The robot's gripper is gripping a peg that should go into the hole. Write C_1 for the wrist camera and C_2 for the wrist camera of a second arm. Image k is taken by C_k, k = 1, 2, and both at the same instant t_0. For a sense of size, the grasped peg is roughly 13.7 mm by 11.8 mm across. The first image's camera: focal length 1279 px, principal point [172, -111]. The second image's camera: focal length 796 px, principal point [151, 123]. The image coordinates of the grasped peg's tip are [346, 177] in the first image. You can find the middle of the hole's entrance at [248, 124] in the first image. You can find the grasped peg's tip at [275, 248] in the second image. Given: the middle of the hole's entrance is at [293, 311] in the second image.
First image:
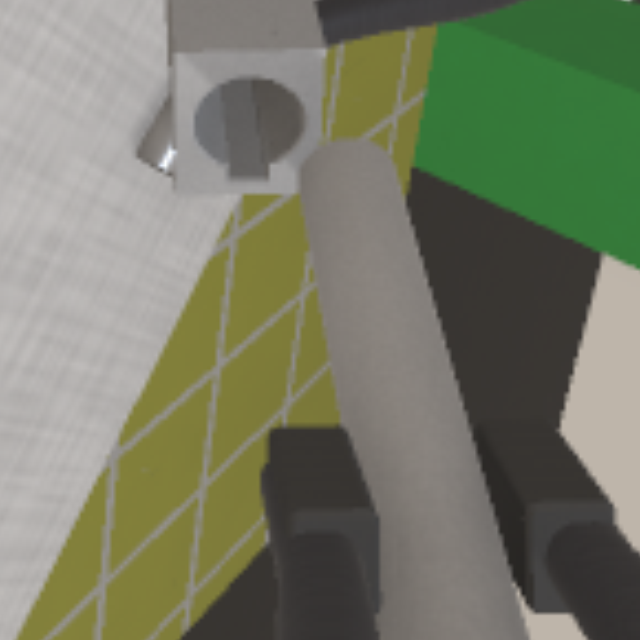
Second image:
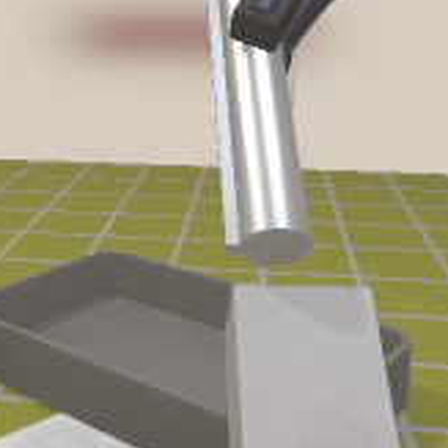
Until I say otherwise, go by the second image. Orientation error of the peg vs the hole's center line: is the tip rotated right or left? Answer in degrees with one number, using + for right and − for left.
1

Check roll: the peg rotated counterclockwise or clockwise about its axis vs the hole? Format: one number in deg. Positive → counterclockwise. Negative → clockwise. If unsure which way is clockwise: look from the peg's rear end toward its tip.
-4

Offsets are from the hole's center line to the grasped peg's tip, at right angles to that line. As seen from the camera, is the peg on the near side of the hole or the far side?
near

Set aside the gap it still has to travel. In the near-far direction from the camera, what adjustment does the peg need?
Move it farther from the camera.

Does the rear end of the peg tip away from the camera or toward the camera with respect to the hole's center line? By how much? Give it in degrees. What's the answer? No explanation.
0°

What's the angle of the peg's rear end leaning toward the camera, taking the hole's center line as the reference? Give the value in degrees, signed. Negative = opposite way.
0
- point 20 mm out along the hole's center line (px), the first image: [264, 239]
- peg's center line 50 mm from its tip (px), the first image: [437, 570]
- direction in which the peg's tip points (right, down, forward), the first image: [-0.04, -0.47, 0.88]
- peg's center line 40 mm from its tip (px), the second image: [253, 66]
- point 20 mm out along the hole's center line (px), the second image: [282, 210]
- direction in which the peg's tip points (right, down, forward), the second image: [0.01, 0.77, -0.64]
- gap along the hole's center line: 5 mm
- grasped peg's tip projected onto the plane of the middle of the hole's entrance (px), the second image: [277, 277]
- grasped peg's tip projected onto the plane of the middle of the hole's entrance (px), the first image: [339, 149]
